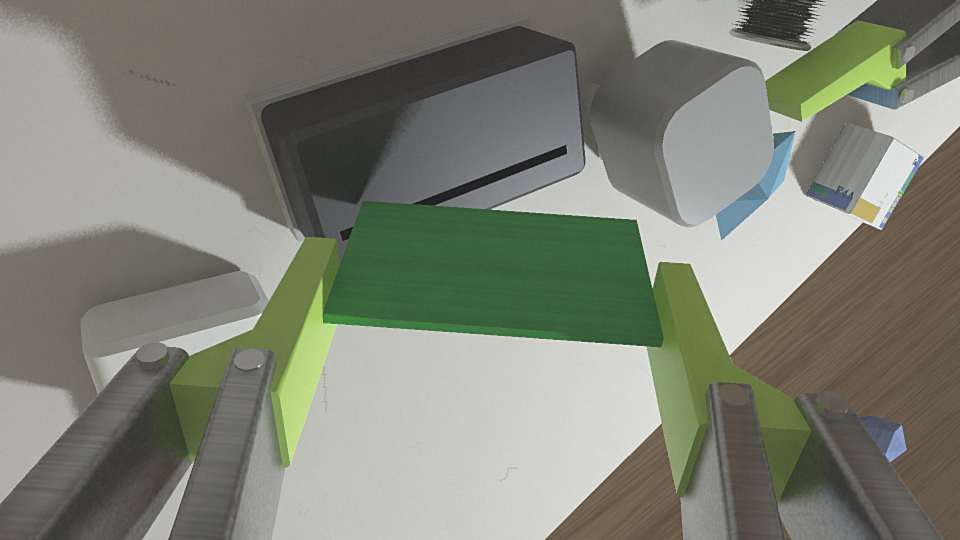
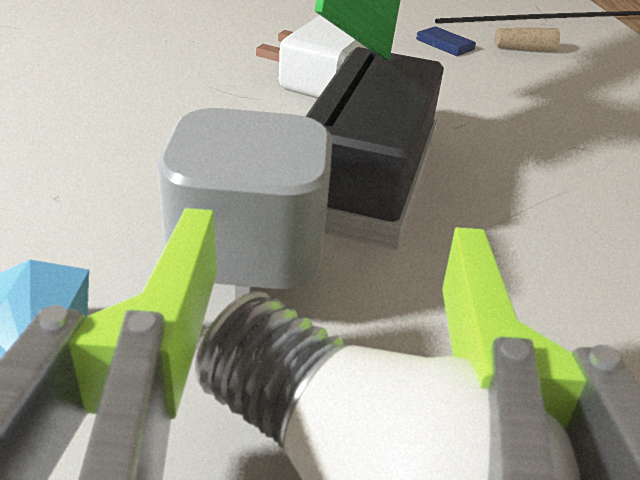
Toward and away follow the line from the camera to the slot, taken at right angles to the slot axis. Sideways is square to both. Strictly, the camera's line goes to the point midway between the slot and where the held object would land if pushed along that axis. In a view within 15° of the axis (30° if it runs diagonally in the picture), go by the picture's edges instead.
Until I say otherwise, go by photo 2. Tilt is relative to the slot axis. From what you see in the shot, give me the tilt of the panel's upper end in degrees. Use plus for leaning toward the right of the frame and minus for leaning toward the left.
4°
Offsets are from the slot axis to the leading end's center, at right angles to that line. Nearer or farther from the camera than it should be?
nearer
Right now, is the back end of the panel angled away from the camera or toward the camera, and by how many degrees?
Away from the camera, 31 degrees
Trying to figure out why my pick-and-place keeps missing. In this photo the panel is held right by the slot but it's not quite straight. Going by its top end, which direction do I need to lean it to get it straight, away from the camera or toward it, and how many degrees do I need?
Toward the camera, 31°
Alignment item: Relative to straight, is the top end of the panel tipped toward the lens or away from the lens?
The top end is tipped 31° away from the lens.
